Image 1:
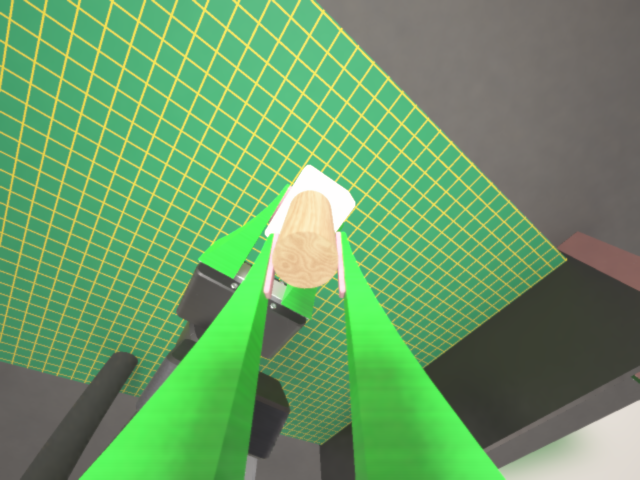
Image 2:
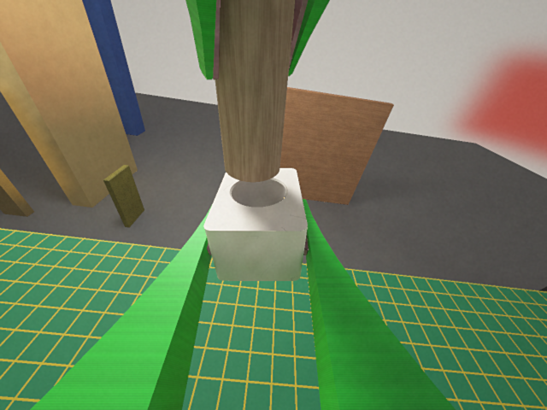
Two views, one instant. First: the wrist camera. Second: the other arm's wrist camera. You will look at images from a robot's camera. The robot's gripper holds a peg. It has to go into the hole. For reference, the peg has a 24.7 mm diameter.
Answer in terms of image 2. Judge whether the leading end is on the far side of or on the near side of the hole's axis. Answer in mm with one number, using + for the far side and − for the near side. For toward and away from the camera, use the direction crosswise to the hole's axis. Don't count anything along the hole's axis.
5

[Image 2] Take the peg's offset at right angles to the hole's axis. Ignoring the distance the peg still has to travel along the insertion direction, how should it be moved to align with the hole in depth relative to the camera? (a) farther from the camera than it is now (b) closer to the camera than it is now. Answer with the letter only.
b

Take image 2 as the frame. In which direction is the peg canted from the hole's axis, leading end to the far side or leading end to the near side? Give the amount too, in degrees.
4° to the far side

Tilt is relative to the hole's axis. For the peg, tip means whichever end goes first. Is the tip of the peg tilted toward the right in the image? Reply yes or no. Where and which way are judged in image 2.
no
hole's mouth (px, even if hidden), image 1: [310, 215]
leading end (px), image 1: [310, 211]
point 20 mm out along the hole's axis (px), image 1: [309, 226]
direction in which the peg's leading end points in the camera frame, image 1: [0.00, -0.45, 0.89]
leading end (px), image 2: [252, 166]
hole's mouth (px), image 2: [258, 189]
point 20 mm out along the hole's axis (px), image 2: [256, 147]
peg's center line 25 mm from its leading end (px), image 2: [252, 107]
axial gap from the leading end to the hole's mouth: 9 mm
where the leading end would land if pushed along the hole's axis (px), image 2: [253, 184]
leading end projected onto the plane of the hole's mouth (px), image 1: [311, 207]
